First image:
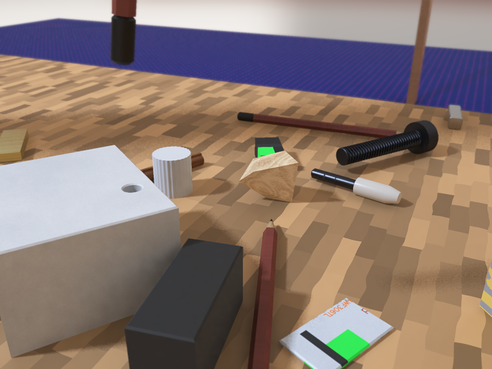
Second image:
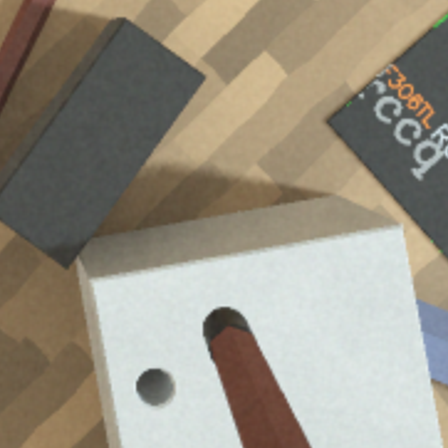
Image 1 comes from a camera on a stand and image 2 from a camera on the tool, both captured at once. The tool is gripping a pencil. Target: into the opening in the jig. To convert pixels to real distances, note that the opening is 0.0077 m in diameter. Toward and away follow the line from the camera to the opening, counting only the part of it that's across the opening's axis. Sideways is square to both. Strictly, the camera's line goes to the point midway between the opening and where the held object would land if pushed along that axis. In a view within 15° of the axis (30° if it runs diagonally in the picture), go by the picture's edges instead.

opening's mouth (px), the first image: [132, 187]
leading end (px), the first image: [122, 63]
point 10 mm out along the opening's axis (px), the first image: [130, 165]
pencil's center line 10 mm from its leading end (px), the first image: [123, 29]
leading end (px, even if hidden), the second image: [225, 328]
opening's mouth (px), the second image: [154, 387]
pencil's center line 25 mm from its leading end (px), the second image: [242, 369]
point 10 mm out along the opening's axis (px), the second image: [162, 404]
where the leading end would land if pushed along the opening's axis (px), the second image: [166, 257]
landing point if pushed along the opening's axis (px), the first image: [137, 219]
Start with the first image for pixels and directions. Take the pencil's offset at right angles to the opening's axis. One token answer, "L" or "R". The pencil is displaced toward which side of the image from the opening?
R
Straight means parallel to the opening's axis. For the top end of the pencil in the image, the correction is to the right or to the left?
left
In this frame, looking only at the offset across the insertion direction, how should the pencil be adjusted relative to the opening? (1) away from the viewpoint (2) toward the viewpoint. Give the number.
1
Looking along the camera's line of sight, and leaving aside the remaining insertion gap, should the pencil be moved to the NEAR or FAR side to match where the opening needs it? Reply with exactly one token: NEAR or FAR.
FAR
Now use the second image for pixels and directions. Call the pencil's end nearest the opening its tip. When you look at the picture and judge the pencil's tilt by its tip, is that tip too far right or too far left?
The tip is too far right.
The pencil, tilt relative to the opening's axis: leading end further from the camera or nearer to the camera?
further
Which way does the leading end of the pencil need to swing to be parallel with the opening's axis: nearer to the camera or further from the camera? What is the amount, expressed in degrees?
nearer, 6 deg
